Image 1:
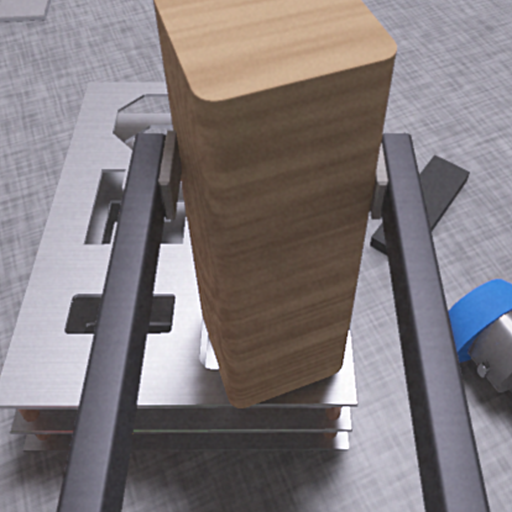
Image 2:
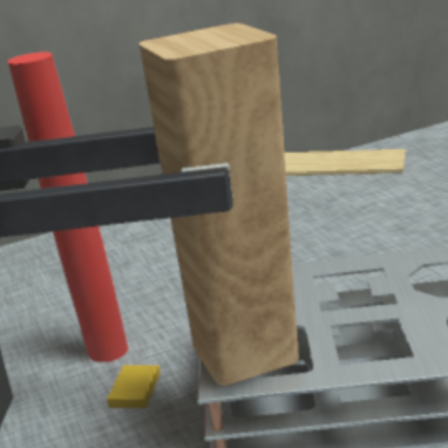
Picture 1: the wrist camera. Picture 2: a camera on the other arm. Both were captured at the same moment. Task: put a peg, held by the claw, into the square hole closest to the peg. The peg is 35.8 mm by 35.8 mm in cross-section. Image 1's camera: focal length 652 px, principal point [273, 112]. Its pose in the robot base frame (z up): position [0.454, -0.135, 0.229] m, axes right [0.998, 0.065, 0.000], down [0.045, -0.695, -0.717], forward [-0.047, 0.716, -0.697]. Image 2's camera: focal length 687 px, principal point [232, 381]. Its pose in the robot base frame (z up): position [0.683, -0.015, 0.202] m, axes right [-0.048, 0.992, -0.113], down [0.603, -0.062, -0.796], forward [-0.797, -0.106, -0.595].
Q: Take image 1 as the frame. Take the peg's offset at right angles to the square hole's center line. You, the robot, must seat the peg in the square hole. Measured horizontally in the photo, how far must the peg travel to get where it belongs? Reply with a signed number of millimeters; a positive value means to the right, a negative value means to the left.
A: -3.4 mm
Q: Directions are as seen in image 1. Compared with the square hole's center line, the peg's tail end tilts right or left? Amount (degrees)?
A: 0°
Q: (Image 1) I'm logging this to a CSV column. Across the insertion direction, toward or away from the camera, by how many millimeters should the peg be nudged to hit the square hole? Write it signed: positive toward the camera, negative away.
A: -9.6
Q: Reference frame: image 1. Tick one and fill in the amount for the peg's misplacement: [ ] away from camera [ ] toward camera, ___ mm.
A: Toward camera, 9.6 mm
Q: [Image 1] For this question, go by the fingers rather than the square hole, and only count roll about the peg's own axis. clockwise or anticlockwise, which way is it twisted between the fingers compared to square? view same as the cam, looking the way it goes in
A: anticlockwise
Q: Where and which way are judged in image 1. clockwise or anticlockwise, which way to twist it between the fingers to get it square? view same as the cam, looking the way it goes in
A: clockwise
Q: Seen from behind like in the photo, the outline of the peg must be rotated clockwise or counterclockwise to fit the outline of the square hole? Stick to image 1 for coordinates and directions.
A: clockwise
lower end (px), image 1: [270, 335]
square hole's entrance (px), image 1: [259, 312]
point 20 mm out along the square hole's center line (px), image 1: [258, 279]
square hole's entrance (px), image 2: [267, 351]
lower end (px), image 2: [244, 351]
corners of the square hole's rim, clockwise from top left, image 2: [224, 333], [305, 324], [315, 372], [225, 381]
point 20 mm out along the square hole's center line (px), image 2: [263, 311]
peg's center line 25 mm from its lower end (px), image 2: [237, 300]
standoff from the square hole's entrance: 3.5 mm
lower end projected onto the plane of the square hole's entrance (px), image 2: [245, 358]
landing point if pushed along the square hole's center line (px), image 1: [270, 340]
